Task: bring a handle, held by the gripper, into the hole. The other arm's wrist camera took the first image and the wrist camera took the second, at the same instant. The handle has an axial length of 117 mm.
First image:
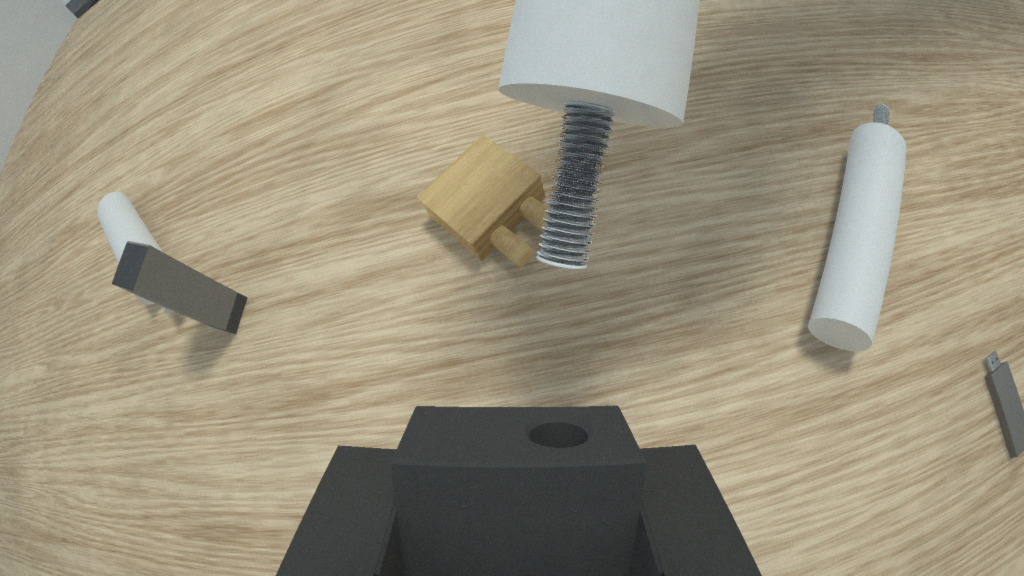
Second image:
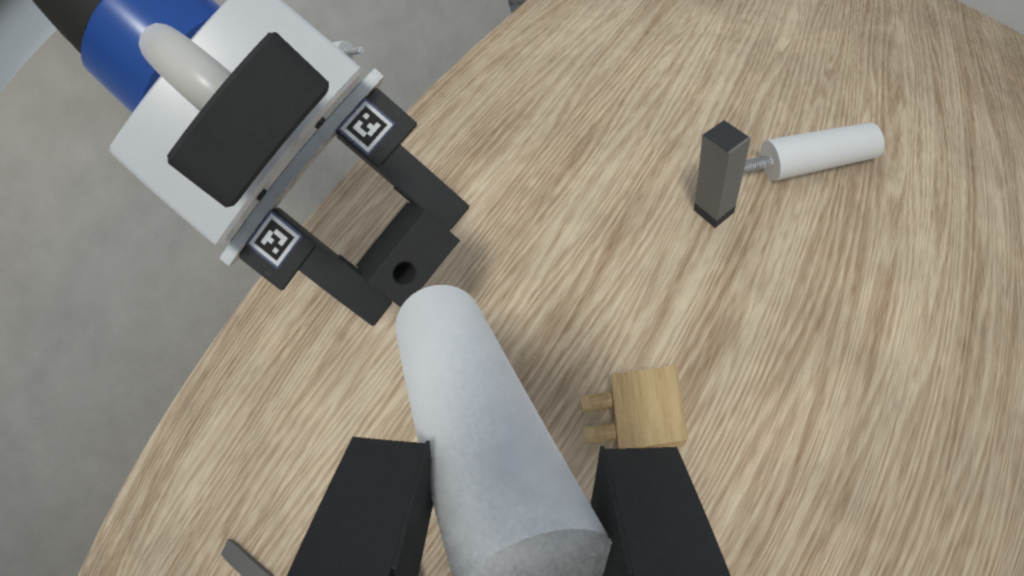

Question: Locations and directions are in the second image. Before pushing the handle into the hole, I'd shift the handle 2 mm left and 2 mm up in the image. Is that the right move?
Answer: Not yet. Tilt the handle's back end 9.6° right and 4.1° up in the image, pivoting on its tip. Then make that move, and slide it straight in.
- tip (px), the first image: (561, 263)
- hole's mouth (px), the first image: (558, 431)
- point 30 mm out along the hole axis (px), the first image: (563, 241)
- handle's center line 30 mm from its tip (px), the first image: (597, 66)
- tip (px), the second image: (429, 296)
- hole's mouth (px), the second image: (404, 273)
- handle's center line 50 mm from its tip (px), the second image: (454, 369)
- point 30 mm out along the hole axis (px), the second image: (426, 295)
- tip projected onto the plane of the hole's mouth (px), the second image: (409, 277)
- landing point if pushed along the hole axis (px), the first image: (557, 423)
